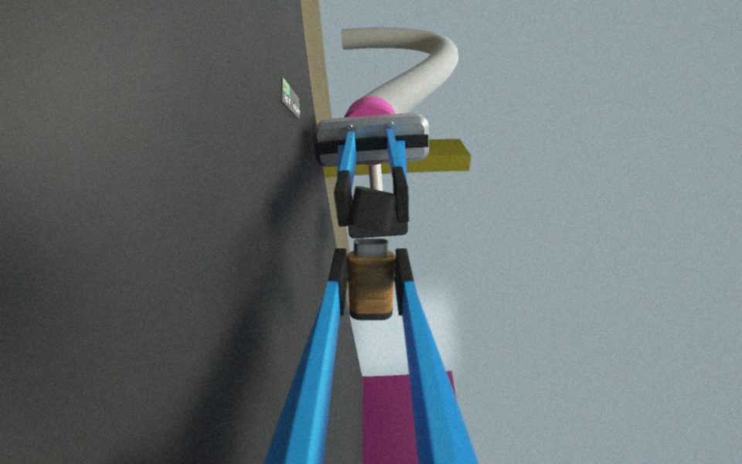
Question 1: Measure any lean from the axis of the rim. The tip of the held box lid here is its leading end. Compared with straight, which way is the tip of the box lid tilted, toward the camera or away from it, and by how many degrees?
Toward the camera, 10.4°
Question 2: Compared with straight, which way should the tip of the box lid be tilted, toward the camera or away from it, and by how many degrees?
Away from the camera, 10.4°
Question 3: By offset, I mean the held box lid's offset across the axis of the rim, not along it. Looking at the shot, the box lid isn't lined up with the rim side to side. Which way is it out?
Left
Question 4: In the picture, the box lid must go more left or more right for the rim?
More right
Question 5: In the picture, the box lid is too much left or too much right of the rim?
Too much left
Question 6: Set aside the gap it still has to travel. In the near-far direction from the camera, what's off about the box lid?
It's too far from the camera.
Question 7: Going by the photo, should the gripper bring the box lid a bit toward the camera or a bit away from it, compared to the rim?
A bit toward the camera, 4 mm.
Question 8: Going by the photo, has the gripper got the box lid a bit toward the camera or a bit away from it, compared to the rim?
A bit away from the camera, 4 mm.
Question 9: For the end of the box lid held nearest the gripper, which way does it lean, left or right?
right
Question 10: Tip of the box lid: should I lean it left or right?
Right.
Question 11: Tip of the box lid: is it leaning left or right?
Left.
